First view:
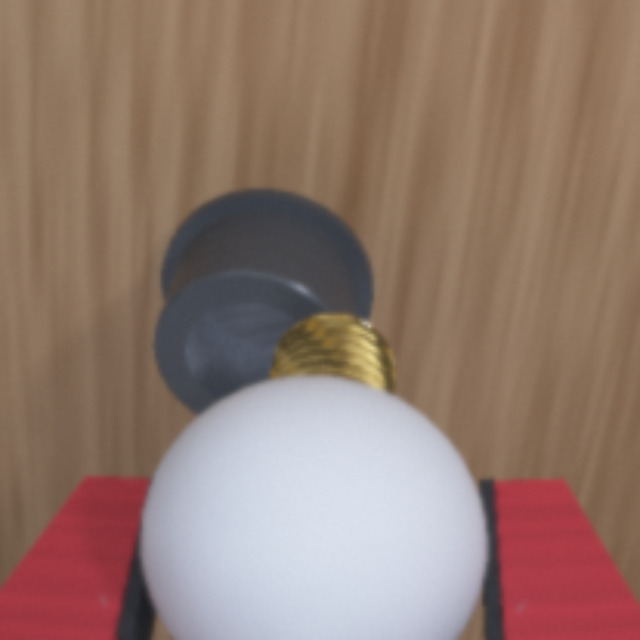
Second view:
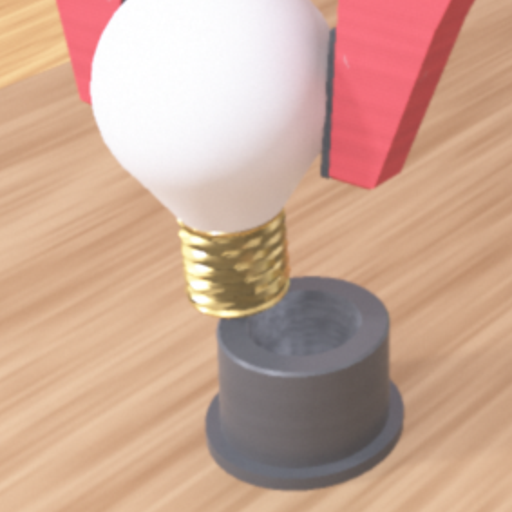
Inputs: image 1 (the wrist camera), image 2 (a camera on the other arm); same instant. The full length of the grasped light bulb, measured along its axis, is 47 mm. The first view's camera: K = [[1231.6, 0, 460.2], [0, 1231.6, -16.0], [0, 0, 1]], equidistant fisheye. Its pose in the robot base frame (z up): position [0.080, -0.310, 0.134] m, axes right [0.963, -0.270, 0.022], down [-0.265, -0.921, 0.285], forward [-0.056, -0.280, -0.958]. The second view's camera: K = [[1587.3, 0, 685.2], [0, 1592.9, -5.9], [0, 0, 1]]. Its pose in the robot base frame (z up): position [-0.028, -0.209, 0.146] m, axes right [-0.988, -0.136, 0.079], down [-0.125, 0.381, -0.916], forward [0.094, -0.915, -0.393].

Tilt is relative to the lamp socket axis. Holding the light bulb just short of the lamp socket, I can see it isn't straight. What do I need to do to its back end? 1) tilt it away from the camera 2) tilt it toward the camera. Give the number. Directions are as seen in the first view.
1
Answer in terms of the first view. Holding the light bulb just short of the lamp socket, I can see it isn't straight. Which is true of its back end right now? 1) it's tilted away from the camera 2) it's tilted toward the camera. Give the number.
2
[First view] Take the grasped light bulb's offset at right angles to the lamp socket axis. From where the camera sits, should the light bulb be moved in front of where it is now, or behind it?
behind
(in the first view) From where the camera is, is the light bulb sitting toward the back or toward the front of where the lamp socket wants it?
front
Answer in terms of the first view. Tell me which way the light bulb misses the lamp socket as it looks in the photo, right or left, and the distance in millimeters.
Right, 9.4 millimeters
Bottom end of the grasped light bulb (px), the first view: [334, 363]
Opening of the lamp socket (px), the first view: [250, 358]
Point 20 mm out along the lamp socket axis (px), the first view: [226, 466]
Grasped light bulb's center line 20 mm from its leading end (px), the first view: [322, 467]
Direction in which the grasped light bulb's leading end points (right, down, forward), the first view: [-0.03, -0.23, 0.97]
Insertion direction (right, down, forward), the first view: [-0.02, -0.28, 0.96]
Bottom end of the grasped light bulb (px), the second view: [239, 289]
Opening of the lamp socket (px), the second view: [304, 322]
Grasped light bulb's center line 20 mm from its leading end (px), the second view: [227, 163]
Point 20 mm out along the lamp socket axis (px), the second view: [301, 192]
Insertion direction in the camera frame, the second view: [-0.08, 0.92, 0.39]
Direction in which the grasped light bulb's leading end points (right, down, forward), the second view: [-0.05, 0.90, 0.44]
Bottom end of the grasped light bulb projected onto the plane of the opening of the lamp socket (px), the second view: [239, 304]
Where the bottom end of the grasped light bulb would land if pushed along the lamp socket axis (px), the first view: [336, 351]
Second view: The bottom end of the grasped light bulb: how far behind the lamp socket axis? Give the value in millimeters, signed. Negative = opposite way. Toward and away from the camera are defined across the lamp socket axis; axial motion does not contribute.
5.2
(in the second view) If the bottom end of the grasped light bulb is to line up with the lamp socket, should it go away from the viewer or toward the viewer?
Toward
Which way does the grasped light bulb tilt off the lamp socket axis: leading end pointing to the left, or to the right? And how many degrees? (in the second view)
2° right
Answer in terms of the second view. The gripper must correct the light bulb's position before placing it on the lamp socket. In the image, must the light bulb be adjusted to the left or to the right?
To the right
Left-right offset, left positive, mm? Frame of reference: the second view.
8.4 mm
